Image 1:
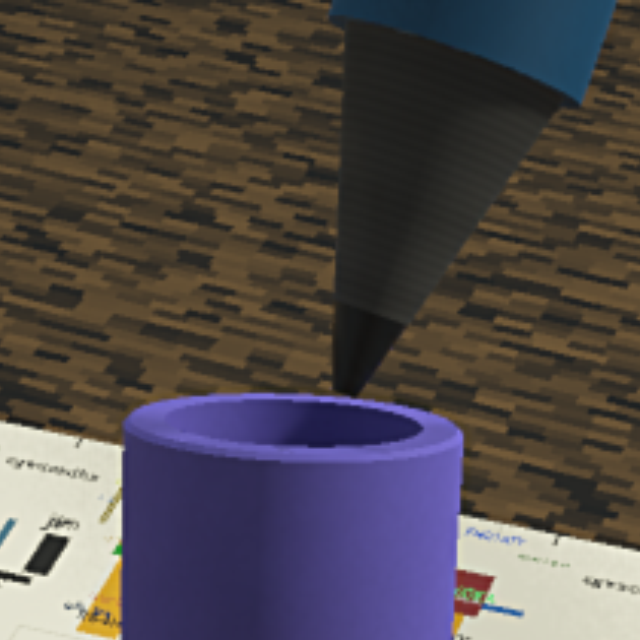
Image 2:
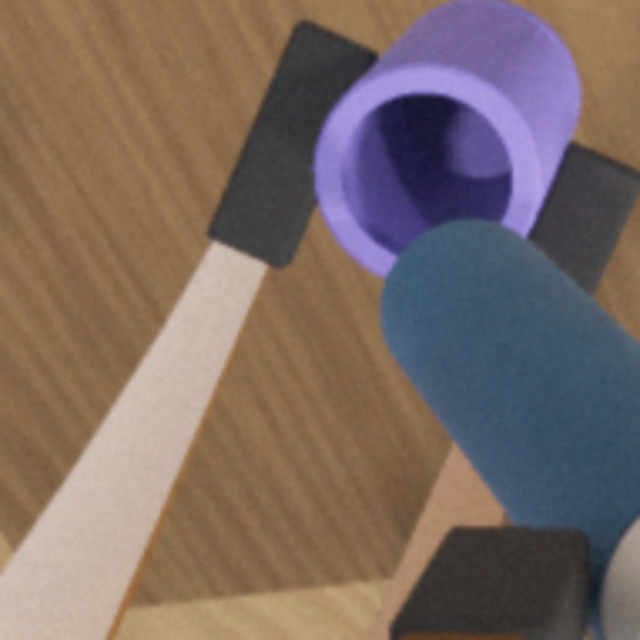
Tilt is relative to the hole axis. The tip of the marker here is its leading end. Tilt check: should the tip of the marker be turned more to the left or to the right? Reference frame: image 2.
right

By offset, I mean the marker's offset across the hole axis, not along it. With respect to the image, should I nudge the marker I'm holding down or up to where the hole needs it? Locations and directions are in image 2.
up

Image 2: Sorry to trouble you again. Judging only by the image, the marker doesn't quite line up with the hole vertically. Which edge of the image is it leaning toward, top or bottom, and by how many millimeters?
Bottom, 7.4 mm
